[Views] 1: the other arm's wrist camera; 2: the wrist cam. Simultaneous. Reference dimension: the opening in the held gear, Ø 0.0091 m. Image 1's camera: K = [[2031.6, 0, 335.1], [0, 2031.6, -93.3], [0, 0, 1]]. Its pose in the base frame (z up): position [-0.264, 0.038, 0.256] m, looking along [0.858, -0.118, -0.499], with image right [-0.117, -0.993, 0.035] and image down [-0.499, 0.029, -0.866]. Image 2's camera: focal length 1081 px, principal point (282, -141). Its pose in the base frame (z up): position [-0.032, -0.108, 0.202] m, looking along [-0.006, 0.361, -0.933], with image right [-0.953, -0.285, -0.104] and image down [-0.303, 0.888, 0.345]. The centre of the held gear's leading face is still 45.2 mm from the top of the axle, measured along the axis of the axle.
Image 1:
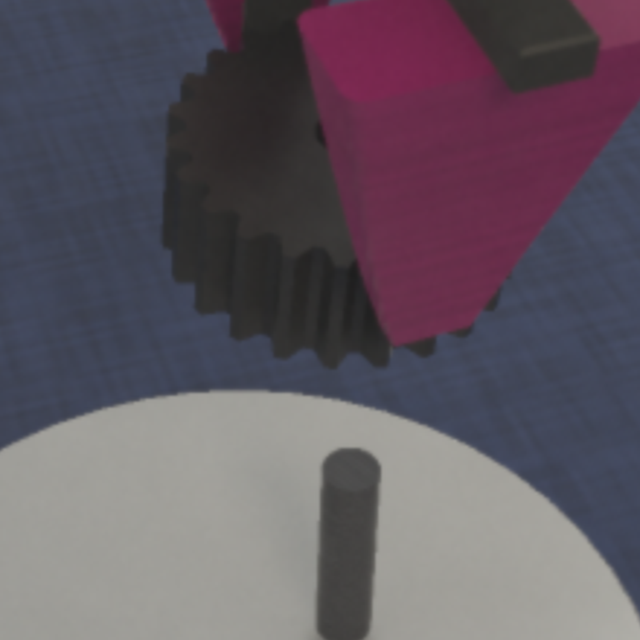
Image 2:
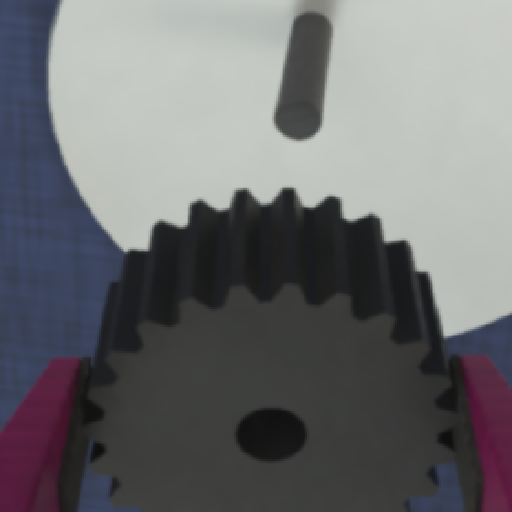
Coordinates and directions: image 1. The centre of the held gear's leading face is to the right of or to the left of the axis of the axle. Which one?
Left

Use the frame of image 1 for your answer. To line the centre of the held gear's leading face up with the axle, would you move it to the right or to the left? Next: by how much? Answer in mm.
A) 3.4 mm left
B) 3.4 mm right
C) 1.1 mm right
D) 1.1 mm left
B

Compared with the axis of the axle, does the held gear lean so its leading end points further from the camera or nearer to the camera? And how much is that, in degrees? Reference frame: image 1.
Further, 6.0°

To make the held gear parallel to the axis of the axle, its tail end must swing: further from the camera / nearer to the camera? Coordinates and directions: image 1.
Further

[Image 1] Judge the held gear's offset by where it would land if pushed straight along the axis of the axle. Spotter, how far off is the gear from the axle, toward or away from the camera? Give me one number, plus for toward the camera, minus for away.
+2.0 mm

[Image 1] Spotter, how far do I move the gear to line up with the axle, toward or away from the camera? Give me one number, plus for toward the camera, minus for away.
-2.0 mm
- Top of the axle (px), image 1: (351, 468)
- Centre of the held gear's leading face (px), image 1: (338, 233)
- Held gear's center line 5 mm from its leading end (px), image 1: (341, 206)
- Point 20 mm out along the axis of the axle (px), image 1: (356, 365)
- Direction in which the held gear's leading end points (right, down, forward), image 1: [-0.08, 0.81, 0.59]
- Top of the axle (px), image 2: (297, 119)
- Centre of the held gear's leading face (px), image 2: (271, 326)
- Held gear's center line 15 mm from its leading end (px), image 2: (271, 413)
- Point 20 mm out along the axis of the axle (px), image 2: (286, 190)
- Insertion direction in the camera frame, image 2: [0.10, -0.35, 0.93]
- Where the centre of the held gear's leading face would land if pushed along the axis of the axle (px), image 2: (299, 138)
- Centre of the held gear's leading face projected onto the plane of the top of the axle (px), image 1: (327, 477)

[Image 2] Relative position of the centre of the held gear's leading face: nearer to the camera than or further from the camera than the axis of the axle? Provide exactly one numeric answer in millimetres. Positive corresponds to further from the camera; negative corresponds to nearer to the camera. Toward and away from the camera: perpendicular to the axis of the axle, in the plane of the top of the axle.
3.9
